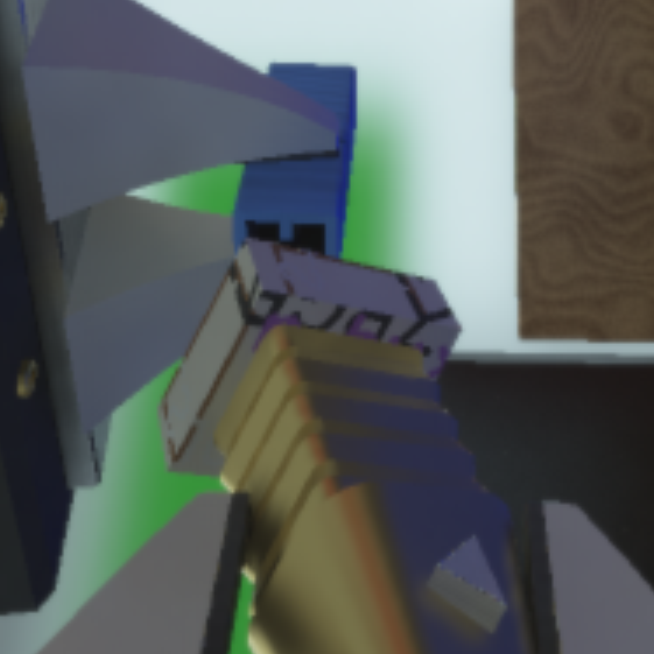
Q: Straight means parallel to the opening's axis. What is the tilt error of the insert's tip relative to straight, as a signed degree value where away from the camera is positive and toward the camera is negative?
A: +13.6°
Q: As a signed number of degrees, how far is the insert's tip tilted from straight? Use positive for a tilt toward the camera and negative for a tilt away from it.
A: -13.6°
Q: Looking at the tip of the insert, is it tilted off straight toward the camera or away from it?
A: Away
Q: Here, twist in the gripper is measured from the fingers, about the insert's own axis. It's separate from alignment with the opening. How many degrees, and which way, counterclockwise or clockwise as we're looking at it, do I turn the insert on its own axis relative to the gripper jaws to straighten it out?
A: 27.1 degrees counterclockwise
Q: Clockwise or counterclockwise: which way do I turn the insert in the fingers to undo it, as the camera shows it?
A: counterclockwise
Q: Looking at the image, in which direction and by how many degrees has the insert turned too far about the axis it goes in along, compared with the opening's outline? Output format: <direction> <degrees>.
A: clockwise 29.0
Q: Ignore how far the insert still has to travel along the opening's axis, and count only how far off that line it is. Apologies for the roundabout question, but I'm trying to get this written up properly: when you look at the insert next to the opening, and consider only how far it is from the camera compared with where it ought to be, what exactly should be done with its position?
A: Move it farther from the camera
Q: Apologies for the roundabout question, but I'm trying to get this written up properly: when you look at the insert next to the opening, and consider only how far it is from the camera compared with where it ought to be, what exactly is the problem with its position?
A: It's too close to the camera
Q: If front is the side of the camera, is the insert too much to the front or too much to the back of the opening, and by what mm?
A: Too much to the front, 4.9 mm.
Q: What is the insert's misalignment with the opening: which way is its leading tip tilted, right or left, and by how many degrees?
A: Left, 20.6 degrees
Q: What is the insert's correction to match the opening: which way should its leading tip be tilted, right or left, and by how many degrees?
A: Right, 20.6 degrees
